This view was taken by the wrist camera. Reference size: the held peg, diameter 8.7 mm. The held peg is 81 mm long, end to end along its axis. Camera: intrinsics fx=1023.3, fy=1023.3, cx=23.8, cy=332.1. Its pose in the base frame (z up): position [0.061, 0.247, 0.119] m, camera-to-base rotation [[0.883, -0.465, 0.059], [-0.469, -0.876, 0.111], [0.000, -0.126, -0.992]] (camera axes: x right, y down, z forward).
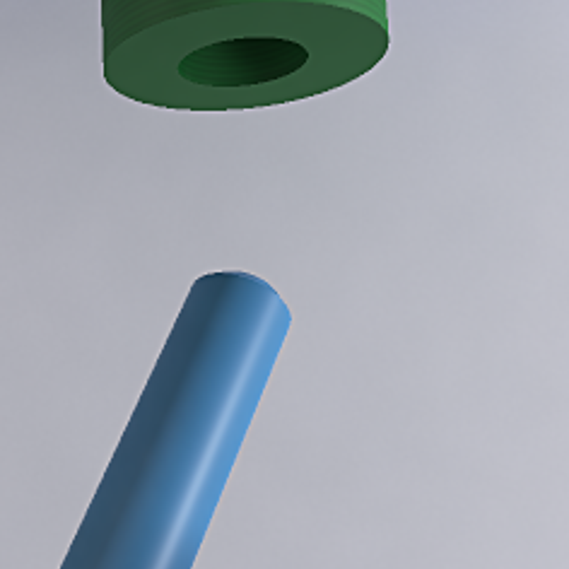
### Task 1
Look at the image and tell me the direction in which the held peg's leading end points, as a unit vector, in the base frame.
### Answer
[0.78, 0.54, -0.32]

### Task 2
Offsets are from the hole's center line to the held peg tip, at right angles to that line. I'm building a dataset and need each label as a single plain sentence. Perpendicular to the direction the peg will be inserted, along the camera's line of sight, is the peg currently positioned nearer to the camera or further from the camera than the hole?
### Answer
It is positioned further from the camera.

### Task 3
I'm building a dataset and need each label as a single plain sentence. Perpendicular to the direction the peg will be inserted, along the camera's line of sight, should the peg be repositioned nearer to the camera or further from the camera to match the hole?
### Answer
It should be repositioned nearer to the camera.

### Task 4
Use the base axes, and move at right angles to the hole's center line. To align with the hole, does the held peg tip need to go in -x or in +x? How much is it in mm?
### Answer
0.1 mm -x

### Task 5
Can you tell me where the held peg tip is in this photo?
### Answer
(245, 293)

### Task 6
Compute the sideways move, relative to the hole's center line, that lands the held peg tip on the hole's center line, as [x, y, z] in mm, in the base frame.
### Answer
[-0.1, 0.0, 3.3]

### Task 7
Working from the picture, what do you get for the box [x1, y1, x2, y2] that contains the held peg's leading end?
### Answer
[213, 270, 279, 314]

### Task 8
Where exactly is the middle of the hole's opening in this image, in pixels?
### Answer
(242, 63)

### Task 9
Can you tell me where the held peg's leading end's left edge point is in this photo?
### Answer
(212, 284)

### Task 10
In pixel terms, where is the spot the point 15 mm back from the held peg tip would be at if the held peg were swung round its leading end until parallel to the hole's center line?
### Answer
(255, 471)

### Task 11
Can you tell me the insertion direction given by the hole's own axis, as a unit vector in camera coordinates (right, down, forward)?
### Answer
[-0.02, -0.99, 0.13]

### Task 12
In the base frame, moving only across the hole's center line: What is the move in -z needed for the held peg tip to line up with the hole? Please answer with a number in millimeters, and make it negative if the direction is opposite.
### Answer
-3.3

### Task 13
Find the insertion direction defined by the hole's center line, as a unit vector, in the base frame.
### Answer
[0.45, 0.89, 0.00]

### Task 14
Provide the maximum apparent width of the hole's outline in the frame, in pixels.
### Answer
131

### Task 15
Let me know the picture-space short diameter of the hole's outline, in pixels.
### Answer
47

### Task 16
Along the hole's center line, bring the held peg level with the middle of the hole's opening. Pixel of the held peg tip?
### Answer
(234, 77)

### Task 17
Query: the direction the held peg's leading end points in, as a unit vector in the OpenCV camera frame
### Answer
[0.43, -0.79, 0.43]

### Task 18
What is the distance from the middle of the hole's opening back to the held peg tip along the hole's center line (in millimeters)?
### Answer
19.0

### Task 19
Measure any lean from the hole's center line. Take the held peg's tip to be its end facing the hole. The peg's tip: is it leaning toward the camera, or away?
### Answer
away

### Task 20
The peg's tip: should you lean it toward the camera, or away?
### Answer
toward

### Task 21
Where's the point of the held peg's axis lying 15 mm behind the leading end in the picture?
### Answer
(180, 442)
